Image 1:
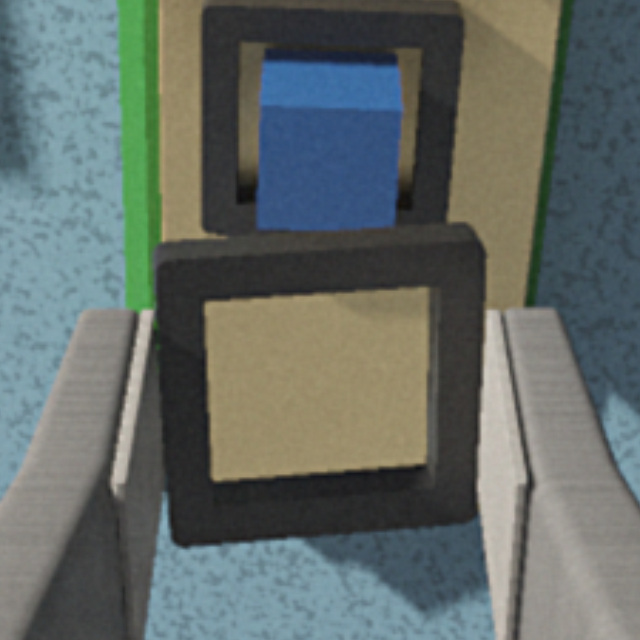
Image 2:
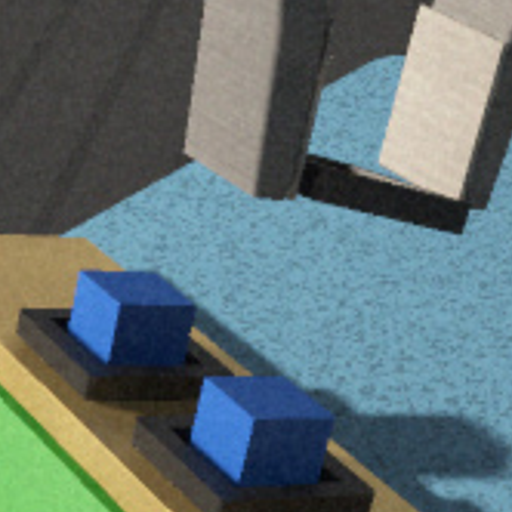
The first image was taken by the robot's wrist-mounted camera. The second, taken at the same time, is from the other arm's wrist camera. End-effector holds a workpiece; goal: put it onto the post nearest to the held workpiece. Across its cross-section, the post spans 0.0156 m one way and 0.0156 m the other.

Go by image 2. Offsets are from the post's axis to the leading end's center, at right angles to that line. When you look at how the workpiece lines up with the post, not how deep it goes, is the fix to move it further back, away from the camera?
Yes
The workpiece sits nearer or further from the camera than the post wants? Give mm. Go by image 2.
Nearer, 3.4 mm.
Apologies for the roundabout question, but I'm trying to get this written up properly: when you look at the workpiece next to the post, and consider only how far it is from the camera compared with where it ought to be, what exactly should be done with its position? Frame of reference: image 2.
Move it farther from the camera
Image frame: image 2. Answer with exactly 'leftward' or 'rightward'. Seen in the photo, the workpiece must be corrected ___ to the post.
leftward
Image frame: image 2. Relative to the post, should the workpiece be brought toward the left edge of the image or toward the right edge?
It should be brought toward the left edge.
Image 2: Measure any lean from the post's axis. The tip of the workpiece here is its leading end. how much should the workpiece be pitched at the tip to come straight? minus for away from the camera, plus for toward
-11°
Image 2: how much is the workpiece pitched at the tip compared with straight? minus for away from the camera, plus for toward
+11°
